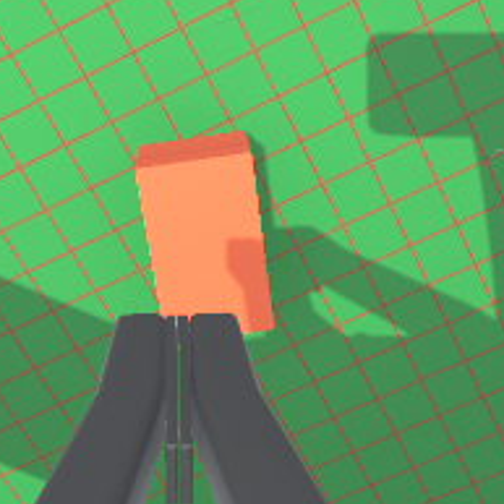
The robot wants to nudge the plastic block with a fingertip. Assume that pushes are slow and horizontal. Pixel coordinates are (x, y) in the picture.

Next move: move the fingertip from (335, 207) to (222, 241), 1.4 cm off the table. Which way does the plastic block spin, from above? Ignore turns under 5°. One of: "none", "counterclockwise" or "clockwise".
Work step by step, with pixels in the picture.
In the picture, it goes mostly left.
The center of mass is at (205, 236). Projected to the push's height, it's at (206, 243).
The push's line passes through the center of mass.
Pushing left, through the center of mass, slides it with almost no turn.
Answer: none
